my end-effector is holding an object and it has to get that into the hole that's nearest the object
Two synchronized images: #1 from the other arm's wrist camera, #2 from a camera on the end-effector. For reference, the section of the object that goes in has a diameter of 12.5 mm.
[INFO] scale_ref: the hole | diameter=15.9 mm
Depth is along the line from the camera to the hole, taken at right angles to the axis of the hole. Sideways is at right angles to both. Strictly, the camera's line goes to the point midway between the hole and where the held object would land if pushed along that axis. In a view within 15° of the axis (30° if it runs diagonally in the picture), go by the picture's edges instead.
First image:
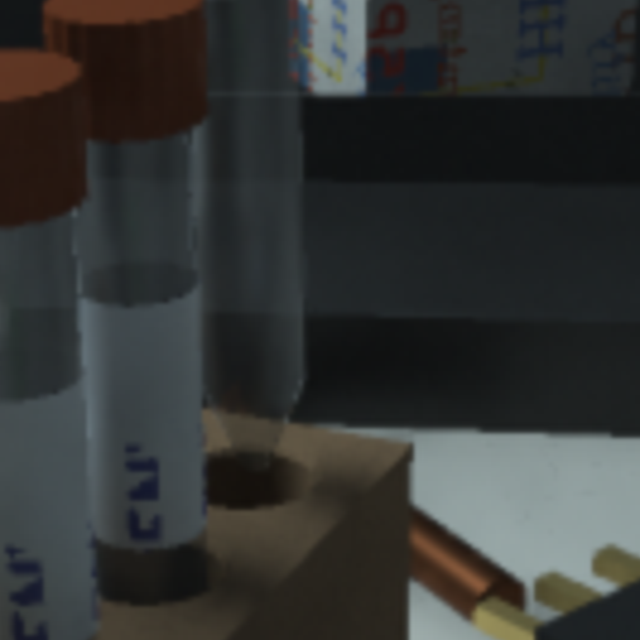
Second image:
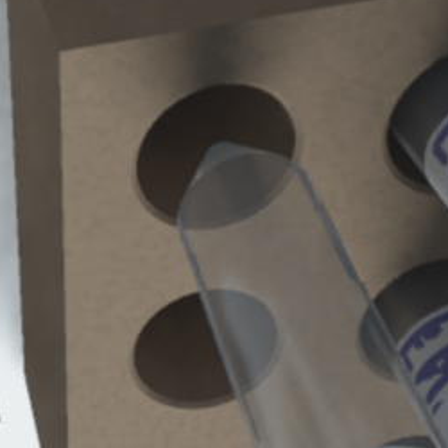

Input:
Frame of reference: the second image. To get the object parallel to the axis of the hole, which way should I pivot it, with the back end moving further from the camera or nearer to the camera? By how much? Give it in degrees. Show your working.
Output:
Leading end at (221, 155)
30 mm back along its center line: (291, 320)
If it were straight, that would be at (302, 311)
The difference has a component of 3.6 px further from the camera
At about 9.11 px/mm, that's 3.6 / 9.11 = 0.4 mm
Its back end leans asin(0.4 / 30) = 1° that way, so its leading end points nearer to the camera
So: 1° nearer
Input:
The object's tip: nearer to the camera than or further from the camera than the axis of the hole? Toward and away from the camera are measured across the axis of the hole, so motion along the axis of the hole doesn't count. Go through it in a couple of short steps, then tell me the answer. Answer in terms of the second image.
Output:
The second image: leading end at (221, 155), hole at (216, 158)
The first image: leading end at (254, 465), hole at (246, 476)
Let g be the gap along the axis, d the offset away from the second image's camera, and s the offset to the right in the second image
s ≈ 0.6 mm
In the second image it looks 0.0 mm out along the axis: 0.51 g + 0.86 d = 0.0
In the first image it looks 1.3 mm out along the axis: 0.9 g + 0.01 d - 0.43 s = 1.3
Solving: g = 1.7 mm, d = -1.0 mm
So: nearer
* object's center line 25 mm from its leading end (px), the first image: (247, 258)
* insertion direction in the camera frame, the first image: [0.07, 0.83, 0.55]
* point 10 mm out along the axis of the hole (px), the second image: (239, 203)
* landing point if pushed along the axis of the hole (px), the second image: (217, 148)
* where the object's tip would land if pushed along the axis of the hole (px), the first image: (255, 478)
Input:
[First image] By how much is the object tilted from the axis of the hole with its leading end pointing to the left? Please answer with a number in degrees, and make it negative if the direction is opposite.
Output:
-1
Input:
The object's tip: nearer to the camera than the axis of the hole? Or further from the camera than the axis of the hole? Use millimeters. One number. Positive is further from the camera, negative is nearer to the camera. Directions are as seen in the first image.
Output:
-0.6
